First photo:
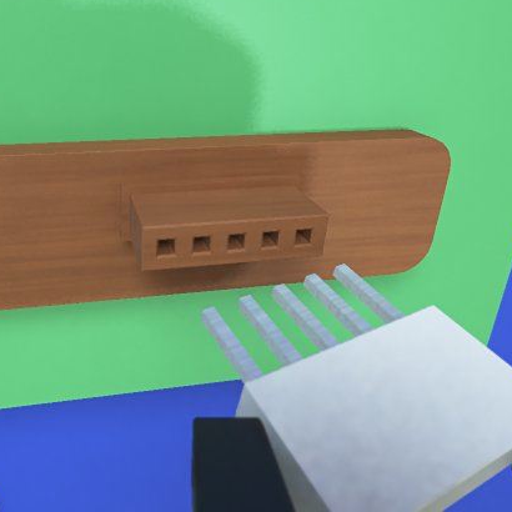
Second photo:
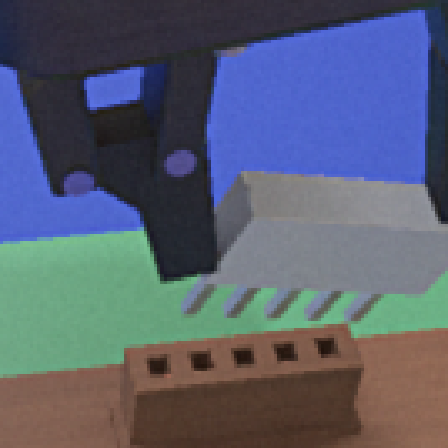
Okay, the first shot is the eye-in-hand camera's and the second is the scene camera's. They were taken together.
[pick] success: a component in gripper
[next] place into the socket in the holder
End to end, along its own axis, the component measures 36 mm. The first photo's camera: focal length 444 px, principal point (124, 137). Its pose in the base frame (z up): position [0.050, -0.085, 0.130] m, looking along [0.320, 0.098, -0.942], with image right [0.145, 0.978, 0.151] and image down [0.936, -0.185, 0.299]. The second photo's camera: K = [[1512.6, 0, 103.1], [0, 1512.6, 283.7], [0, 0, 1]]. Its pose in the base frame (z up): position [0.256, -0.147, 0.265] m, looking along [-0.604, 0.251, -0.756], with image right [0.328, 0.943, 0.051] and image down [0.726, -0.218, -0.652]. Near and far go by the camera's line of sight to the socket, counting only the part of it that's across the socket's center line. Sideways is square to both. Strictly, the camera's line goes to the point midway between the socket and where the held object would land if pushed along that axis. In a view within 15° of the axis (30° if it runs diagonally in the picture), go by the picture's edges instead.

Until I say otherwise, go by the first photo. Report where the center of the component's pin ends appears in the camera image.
(277, 289)
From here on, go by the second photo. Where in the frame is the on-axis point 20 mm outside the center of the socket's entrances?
(258, 285)
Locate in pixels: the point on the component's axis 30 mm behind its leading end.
(348, 221)
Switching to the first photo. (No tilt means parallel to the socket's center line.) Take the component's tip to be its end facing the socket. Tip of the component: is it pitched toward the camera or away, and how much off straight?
Toward, 17°
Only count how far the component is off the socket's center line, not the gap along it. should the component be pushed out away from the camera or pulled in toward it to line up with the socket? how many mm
pulled in toward the camera, 3 mm
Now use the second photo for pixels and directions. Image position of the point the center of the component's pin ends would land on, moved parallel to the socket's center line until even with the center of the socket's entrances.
(260, 363)
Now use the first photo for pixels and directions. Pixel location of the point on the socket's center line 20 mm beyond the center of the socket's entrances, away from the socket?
(280, 301)
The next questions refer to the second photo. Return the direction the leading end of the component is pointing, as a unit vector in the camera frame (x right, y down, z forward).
[-0.33, 0.51, 0.80]
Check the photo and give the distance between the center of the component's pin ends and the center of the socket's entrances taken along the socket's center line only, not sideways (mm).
14 mm
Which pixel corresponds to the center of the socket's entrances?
(244, 356)
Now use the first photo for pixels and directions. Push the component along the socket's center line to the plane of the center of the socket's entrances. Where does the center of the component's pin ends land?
(247, 250)
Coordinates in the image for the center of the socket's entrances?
(237, 242)
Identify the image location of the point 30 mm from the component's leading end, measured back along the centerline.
(421, 445)
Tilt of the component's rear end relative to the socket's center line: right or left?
Right
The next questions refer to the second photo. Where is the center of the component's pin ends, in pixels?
(270, 313)
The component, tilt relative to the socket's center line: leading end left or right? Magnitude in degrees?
Left, 18°
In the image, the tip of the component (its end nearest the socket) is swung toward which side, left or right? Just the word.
left
